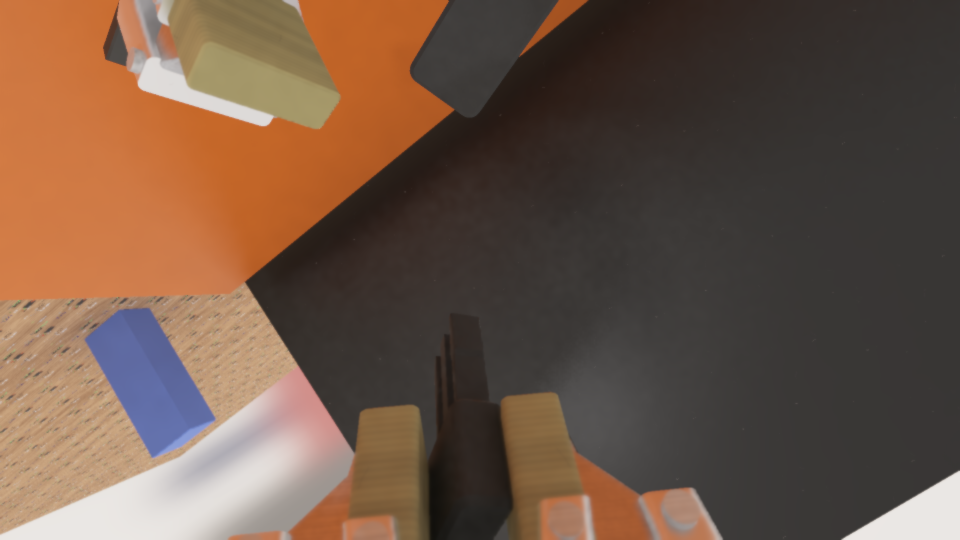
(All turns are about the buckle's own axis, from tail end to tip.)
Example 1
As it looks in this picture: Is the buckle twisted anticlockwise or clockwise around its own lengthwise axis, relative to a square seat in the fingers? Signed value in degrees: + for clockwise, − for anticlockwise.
18
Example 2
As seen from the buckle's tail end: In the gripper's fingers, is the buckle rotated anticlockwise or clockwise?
Clockwise
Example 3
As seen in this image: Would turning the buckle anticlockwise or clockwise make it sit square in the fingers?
Anticlockwise
